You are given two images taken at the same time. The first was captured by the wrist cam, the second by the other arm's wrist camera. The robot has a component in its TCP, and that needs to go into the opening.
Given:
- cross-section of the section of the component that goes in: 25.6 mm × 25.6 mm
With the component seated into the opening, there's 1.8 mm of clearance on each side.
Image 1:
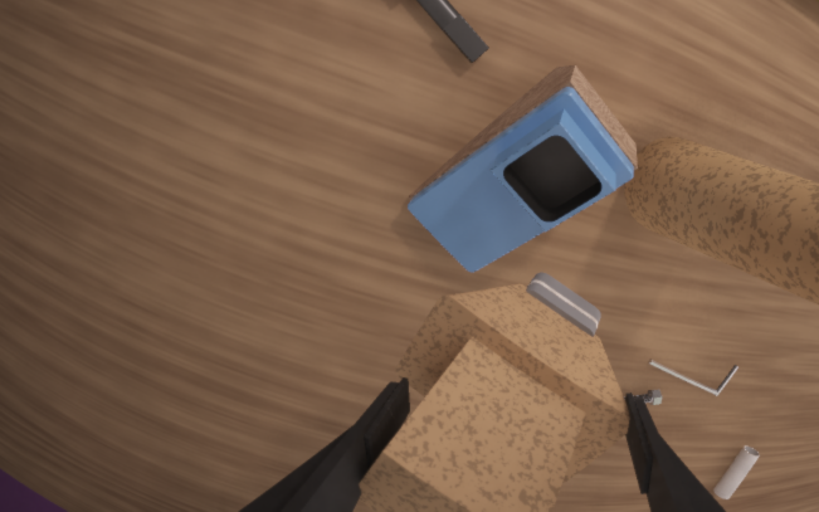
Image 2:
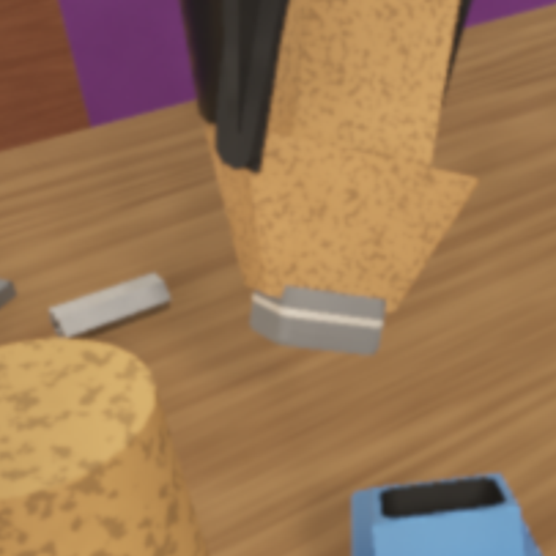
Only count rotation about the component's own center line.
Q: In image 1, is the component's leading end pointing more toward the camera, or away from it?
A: away
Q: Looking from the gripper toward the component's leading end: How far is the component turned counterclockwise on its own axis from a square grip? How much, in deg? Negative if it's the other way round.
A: -30
